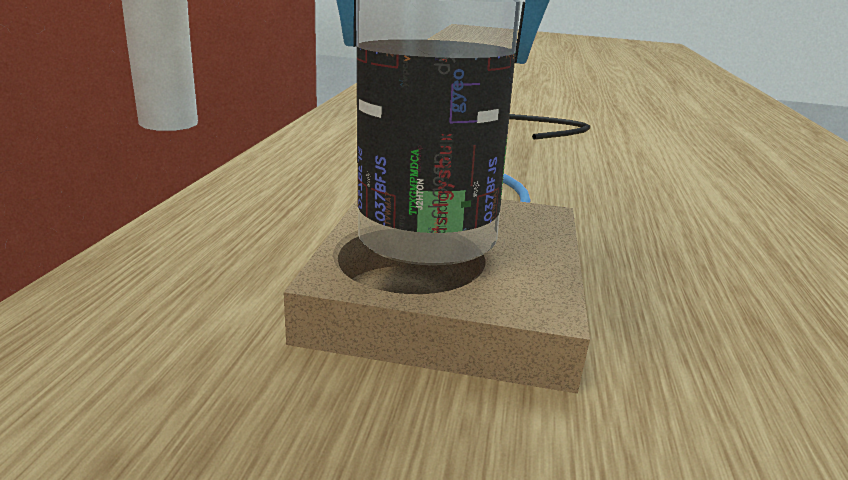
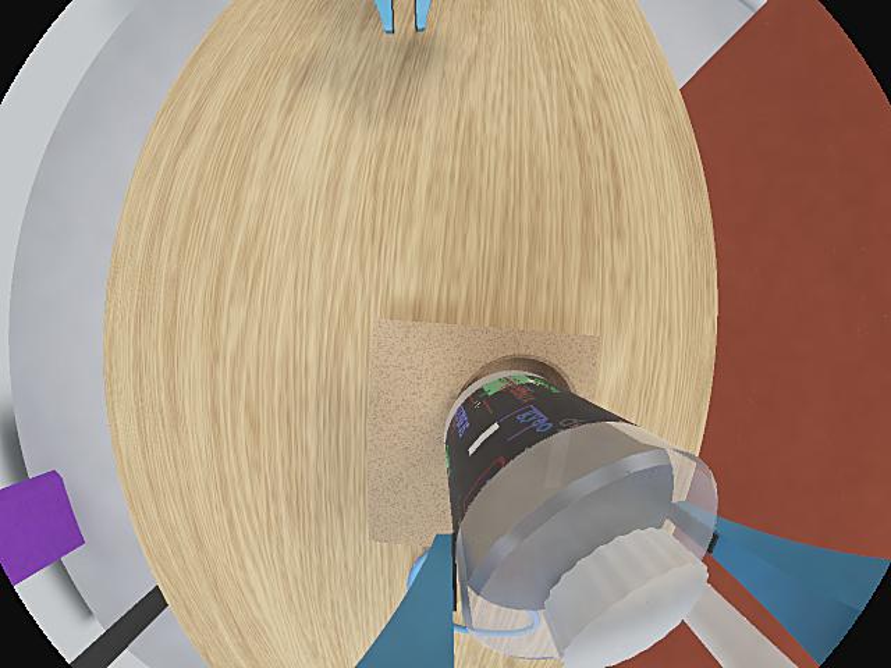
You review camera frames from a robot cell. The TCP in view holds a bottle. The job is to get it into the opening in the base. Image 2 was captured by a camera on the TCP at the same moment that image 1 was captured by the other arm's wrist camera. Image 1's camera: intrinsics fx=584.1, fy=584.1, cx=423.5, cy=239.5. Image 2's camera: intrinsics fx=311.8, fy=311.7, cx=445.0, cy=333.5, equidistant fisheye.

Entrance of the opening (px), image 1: [409, 254]
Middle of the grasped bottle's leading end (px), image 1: [427, 236]
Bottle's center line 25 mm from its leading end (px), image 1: [429, 181]
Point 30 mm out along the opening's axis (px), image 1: [413, 190]
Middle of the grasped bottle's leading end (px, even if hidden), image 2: [508, 432]
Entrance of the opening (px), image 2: [519, 420]
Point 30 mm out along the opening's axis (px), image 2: [536, 440]
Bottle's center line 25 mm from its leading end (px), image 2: [522, 453]
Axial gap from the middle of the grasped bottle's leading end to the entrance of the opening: 8 mm
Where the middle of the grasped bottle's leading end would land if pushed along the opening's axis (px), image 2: [505, 427]
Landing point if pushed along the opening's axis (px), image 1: [426, 252]
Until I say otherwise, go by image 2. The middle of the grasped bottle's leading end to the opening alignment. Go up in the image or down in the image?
Up
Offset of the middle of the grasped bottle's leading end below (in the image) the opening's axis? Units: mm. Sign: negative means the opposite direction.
3
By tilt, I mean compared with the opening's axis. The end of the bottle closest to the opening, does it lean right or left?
It leans left.
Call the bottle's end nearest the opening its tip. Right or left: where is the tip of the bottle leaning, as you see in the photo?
left
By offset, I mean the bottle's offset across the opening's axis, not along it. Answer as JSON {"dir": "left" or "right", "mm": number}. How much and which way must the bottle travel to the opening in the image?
{"dir": "right", "mm": 7}
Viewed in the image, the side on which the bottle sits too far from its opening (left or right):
Left
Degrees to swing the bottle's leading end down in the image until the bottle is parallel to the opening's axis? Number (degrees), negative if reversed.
2
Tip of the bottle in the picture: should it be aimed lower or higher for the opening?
lower
